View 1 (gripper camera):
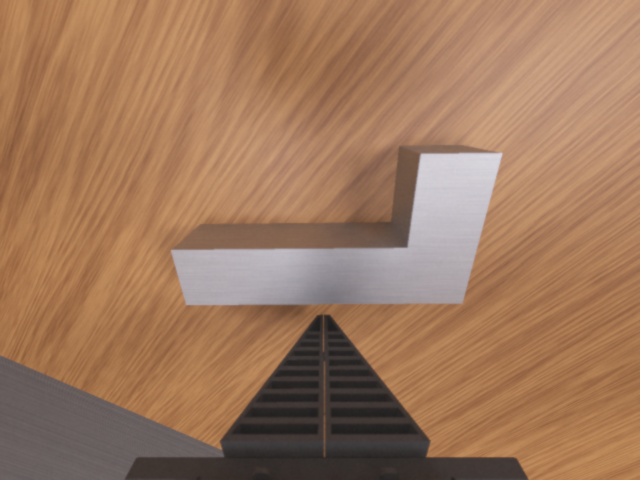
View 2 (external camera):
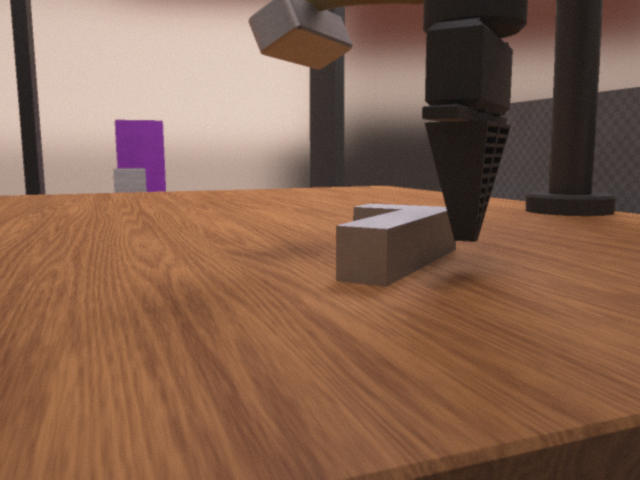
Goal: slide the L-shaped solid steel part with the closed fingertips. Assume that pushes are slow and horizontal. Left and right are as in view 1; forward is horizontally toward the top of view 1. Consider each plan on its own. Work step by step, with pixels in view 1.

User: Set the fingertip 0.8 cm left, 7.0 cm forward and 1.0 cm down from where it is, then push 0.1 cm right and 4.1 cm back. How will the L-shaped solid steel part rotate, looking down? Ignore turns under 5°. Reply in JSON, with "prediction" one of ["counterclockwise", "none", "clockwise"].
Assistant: Center of mass: (346, 247)
Path: (306, 183) to (309, 264)
Looking along the push, its line passes 1.8 cm right of the center of mass.
Pushing on the right turns it counterclockwise.
Answer: {"prediction": "counterclockwise"}

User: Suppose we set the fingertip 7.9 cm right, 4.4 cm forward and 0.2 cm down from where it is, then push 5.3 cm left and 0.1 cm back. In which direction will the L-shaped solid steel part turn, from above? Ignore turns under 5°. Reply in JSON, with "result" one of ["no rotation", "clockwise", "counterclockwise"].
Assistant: Center of mass: (346, 247)
Path: (497, 246) to (381, 246)
The line of the push goes through the center of mass.
That leaves almost no lever to turn it.
Answer: {"result": "no rotation"}

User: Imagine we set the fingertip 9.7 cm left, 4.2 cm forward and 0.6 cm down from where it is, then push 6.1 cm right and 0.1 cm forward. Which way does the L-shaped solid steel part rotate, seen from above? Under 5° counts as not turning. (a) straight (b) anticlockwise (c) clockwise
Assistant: Center of mass: (346, 247)
Path: (120, 245) to (249, 244)
The line of the push goes through the center of mass.
That leaves almost no lever to turn it.
Answer: a
